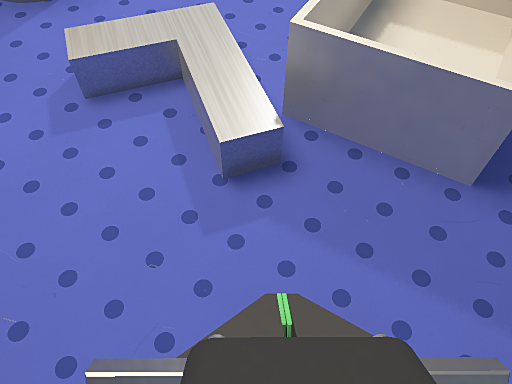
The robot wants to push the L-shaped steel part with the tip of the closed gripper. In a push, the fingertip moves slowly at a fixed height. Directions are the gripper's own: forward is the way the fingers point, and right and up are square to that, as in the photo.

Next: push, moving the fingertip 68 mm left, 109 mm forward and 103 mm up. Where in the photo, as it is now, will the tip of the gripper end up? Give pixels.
[145, 37]

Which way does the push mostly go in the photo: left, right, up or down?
up

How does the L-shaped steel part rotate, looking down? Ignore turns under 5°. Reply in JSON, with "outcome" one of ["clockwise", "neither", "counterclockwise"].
{"outcome": "clockwise"}

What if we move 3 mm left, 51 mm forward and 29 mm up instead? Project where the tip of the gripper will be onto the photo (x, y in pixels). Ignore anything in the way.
[267, 187]

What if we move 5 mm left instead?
[264, 301]

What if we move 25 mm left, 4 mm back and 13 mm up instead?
[203, 269]
